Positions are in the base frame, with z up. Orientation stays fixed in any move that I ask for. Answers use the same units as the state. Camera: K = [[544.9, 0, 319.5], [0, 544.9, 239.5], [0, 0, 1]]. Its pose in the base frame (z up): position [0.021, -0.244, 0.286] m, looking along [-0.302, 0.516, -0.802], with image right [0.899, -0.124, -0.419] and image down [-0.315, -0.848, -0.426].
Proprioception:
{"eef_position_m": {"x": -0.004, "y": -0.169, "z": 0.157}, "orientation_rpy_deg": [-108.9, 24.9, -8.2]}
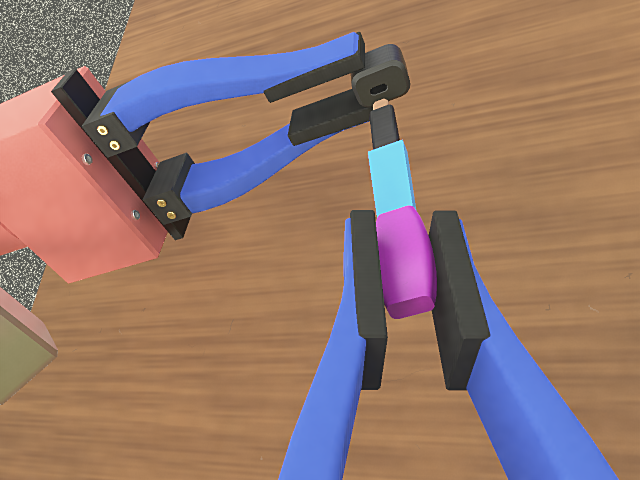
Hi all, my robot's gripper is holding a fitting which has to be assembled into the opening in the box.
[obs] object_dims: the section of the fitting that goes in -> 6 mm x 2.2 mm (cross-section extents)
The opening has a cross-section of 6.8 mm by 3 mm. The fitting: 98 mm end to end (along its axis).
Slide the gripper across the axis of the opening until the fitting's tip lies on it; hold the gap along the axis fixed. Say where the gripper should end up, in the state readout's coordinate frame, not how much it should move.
{"x": -0.004, "y": -0.169, "z": 0.157}
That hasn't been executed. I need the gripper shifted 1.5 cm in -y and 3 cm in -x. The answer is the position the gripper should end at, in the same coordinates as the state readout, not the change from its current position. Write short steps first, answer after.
Now at {"x": -0.004, "y": -0.169, "z": 0.157}
Move by {"x": -0.030, "y": -0.015, "z": 0.000}
x: -0.004 - 0.030 = -0.034
y: -0.169 - 0.015 = -0.184
z: 0.157 + 0.000 = 0.157
Answer: {"x": -0.034, "y": -0.184, "z": 0.157}
